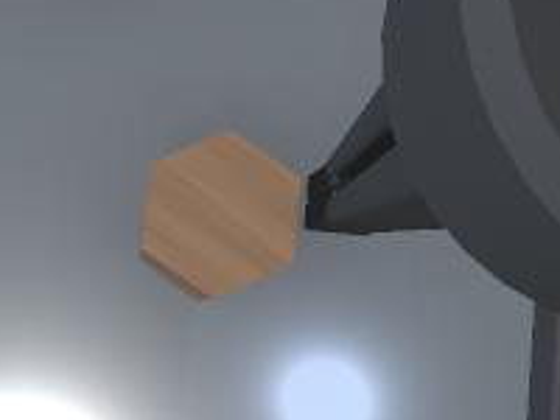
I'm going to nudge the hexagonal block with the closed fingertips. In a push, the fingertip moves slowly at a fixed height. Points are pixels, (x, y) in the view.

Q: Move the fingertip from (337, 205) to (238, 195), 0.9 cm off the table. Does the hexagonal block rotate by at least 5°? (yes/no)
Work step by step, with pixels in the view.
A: In the view, it goes mostly left.
The center of mass is at (211, 222). Projected to the push's height, it's at (206, 226).
The push's line passes above the center of mass.
Pushing left, above the center of mass, turns it counterclockwise.
Answer: yes
